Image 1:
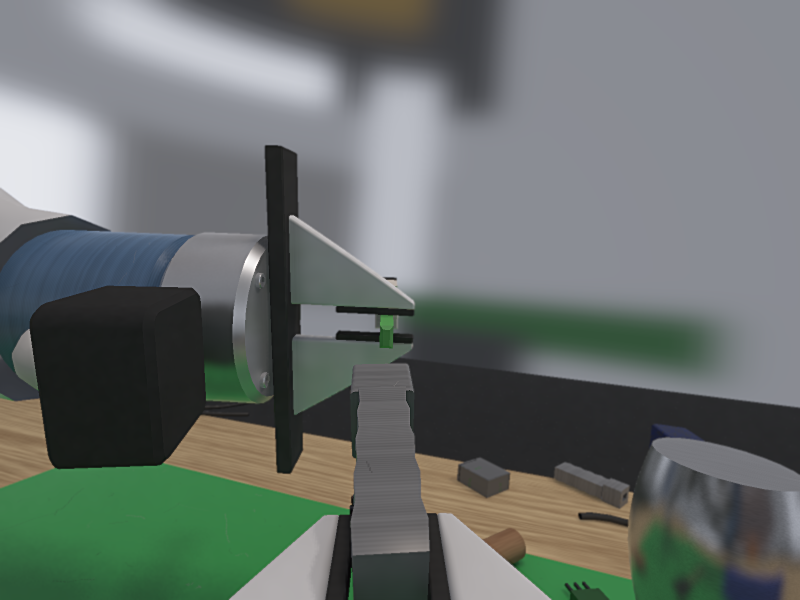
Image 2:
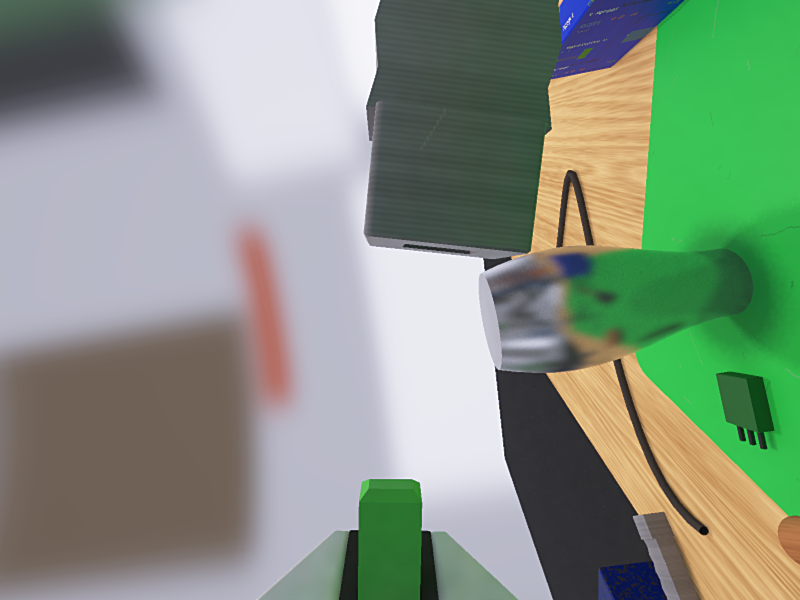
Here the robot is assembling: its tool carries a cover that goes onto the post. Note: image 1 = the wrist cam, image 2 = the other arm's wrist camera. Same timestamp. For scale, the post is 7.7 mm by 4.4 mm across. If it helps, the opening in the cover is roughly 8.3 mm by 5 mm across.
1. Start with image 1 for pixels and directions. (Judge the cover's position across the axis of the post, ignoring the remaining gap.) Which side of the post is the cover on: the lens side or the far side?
the far side

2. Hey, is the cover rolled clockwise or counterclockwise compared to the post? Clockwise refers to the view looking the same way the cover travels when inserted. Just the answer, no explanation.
counterclockwise

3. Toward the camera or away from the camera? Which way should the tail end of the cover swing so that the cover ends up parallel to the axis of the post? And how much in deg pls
toward, 4.8°

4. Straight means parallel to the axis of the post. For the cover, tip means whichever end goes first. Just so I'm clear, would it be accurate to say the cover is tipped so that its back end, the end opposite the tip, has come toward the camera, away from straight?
No

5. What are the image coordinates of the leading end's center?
[381, 394]

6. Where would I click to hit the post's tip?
[386, 337]

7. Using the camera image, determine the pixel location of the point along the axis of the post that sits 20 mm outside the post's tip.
[386, 360]

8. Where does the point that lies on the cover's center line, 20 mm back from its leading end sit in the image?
[383, 446]

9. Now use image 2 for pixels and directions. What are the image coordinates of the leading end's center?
[439, 249]

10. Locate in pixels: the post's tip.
[390, 483]

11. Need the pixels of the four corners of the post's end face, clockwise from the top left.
[369, 478], [412, 479], [413, 489], [368, 488]

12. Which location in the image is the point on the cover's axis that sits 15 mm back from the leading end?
[453, 117]

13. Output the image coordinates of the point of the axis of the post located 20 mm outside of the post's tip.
[393, 327]

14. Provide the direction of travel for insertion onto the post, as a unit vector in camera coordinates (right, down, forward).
[-0.02, 0.99, 0.10]

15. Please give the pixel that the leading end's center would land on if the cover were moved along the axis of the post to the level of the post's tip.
[432, 489]

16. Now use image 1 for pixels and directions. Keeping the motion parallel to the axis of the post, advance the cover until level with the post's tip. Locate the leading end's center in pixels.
[382, 352]

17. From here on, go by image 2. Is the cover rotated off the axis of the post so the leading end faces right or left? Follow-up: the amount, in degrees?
left, 4.7°

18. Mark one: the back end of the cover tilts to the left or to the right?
right

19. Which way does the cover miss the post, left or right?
right

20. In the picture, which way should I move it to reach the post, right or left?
left
